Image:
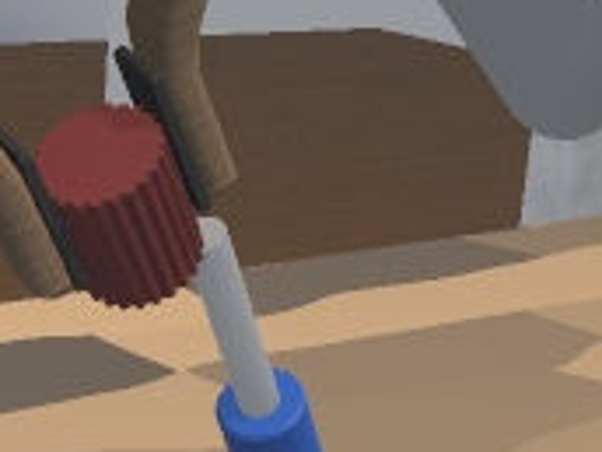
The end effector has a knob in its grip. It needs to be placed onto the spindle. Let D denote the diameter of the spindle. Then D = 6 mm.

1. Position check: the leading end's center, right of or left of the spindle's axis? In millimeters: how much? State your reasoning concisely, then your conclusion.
Leading end at x=141, y=258, spindle at x=203, y=233
Gap along the axis ≈ 0.6 mm
Pushed straight on, it lands at x=142, y=261
Its miss has a component of 66.9 px left
Scale that way ≈ 7.83 px/mm
Offset = 66.9 / 7.83 = 8.5 mm
=> 8.5 mm left
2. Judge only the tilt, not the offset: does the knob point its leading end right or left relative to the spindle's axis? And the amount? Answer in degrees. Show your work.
Leading end at x=141, y=258
10 mm back along its center line: x=119, y=207
If it were straight, that would be at x=120, y=203
The difference has a component of 2.1 px left
At about 8.13 px/mm, that's 2.1 / 8.13 = 0.3 mm
Its back end leans asin(0.3 / 10) = 2° that way, so its leading end points right
=> 2 degrees right
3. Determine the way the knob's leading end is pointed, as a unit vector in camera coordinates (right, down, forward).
[0.23, 0.55, 0.80]
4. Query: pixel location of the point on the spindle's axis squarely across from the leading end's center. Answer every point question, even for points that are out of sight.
x=202, y=230
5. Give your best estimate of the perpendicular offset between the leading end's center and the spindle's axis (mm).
8.6
